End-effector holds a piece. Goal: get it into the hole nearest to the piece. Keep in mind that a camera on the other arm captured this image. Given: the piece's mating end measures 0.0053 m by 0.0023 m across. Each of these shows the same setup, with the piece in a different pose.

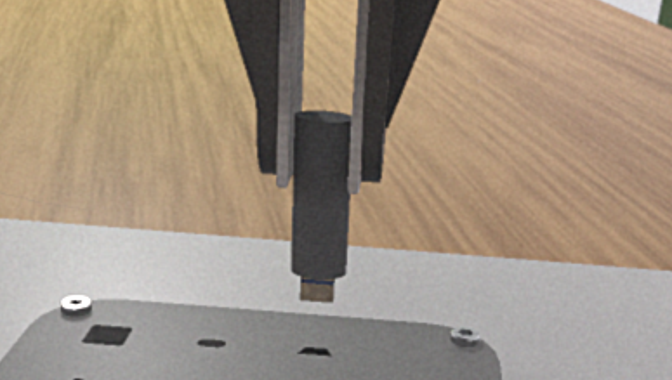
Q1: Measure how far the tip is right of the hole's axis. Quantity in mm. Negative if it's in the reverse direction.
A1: 0.0

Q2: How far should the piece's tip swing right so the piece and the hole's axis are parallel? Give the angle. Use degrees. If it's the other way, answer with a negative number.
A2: 0

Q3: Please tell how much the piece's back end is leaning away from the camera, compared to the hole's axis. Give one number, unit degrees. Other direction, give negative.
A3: 0

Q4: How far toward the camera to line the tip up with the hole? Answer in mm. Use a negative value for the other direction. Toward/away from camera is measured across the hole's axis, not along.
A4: 0.0

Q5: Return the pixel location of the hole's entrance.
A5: (315, 351)

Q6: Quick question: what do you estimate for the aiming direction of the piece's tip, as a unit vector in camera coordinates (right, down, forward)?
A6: [-0.07, 0.89, 0.46]

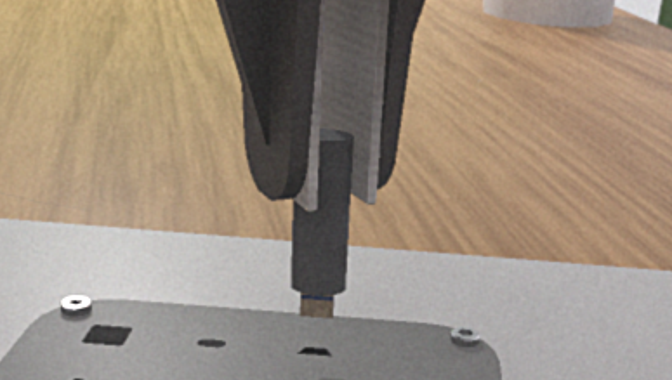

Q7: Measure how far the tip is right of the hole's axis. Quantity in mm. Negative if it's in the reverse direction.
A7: 0.1

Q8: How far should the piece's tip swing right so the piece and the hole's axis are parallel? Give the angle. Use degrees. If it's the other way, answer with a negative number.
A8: 0

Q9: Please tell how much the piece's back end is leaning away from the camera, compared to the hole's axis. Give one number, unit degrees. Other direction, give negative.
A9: 0

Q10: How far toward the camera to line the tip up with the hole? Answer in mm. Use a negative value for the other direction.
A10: 0.0

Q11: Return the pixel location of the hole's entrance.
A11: (315, 351)

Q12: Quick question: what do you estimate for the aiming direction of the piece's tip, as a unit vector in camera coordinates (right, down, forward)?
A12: [-0.07, 0.89, 0.46]
